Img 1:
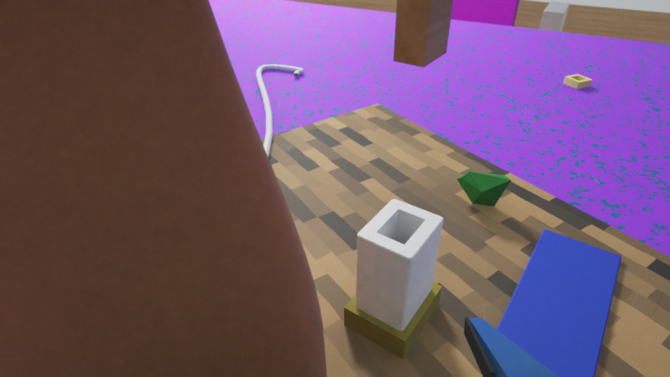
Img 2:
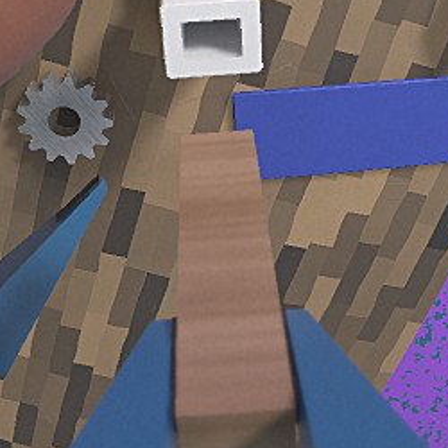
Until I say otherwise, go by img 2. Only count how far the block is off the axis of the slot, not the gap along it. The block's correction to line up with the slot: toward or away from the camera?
Toward

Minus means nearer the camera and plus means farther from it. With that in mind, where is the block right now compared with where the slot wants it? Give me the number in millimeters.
+1 mm

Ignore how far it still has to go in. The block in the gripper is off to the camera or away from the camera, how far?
Away from the camera, 1 mm.
